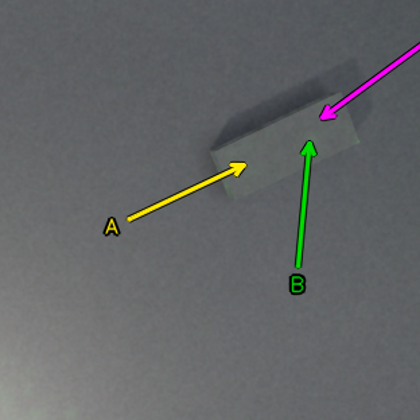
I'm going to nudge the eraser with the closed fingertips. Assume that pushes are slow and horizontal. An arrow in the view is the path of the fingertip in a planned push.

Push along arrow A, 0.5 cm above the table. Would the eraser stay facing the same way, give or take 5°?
Yes.
